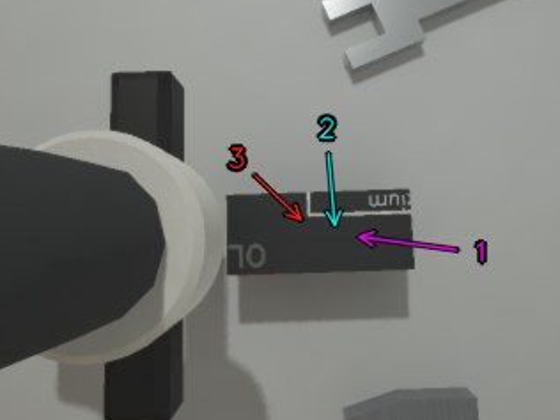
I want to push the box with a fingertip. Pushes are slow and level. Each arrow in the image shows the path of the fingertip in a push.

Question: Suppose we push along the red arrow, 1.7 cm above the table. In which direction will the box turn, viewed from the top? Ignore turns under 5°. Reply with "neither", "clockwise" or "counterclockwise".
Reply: counterclockwise
